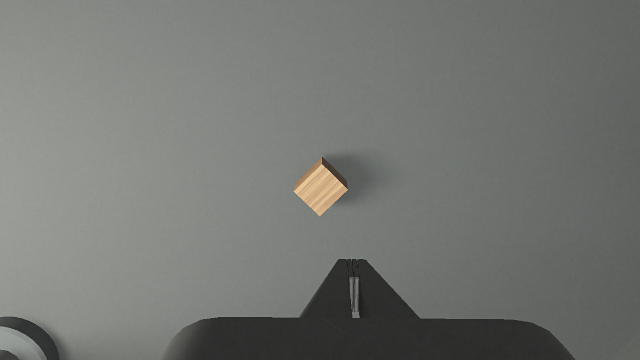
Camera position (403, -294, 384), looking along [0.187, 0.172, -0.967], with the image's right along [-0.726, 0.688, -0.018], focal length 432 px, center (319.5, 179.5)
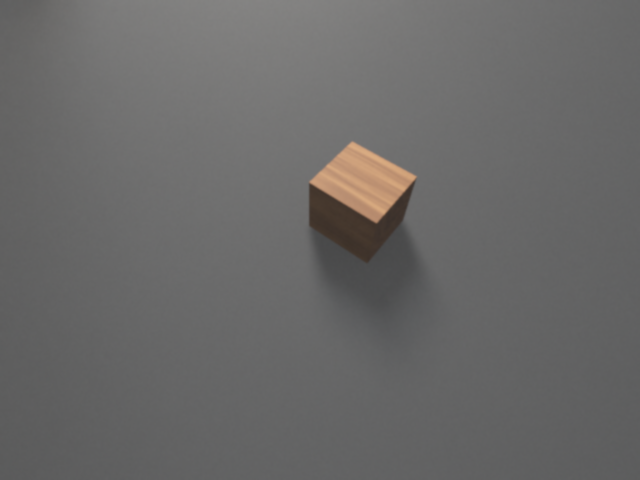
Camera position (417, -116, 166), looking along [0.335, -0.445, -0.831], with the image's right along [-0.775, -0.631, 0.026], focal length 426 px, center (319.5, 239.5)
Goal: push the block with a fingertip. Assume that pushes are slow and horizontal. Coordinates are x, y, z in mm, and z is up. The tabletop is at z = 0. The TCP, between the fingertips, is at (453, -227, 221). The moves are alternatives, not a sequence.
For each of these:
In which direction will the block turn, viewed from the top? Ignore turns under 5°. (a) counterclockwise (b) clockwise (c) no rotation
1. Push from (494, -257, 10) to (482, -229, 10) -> a
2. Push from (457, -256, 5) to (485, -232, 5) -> a
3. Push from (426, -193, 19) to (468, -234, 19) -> a
